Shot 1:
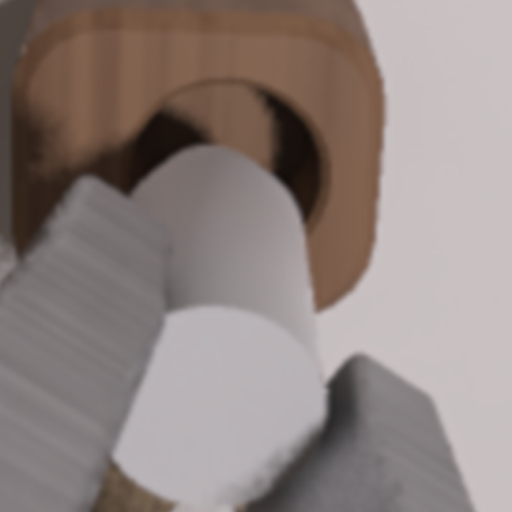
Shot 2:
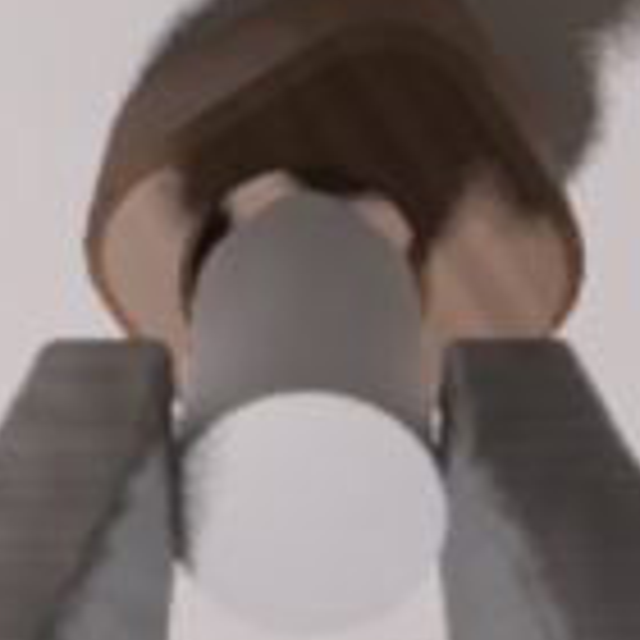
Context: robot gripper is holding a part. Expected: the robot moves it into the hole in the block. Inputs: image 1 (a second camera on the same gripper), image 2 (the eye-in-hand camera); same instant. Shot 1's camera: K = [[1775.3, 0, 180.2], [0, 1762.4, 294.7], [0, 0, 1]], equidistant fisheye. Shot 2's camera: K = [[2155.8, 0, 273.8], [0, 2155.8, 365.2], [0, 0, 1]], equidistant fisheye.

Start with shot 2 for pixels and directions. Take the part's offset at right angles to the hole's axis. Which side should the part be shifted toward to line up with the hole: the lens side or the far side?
the far side
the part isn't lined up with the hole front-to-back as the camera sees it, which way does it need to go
back, away from the camera
